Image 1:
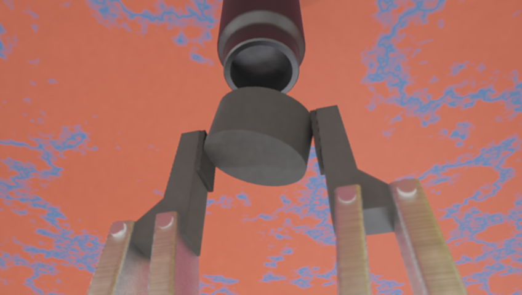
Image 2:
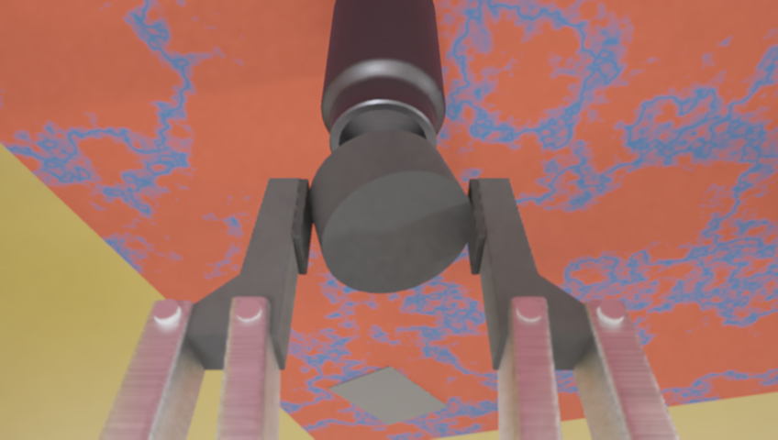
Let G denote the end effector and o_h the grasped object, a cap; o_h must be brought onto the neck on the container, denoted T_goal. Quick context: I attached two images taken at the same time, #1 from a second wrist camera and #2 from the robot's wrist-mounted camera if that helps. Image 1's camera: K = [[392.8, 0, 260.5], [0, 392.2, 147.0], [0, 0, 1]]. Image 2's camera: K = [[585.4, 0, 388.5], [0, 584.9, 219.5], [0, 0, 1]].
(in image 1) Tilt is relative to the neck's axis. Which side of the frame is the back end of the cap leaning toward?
Left
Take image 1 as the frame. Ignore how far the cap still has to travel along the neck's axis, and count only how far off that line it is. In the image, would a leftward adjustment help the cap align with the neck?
Yes
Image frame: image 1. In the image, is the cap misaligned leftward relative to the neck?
No
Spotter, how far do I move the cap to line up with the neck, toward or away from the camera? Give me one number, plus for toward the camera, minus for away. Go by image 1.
+4 mm
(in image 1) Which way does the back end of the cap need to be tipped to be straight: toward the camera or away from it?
The back end needs to be tipped toward the camera.
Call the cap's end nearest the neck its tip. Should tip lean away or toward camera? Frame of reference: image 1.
away
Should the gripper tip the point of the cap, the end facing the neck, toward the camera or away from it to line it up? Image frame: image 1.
Away from it
